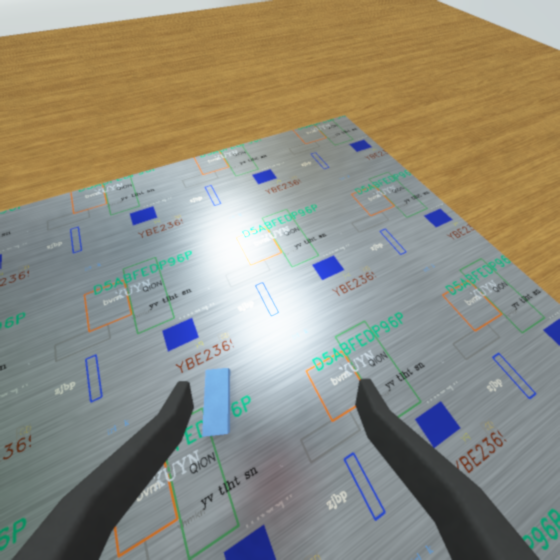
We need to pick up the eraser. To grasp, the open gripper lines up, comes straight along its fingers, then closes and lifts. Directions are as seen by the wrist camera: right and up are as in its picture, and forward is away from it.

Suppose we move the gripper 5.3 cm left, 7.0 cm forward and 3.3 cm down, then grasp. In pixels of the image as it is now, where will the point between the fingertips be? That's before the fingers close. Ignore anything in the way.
[215, 392]

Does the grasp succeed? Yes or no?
Yes
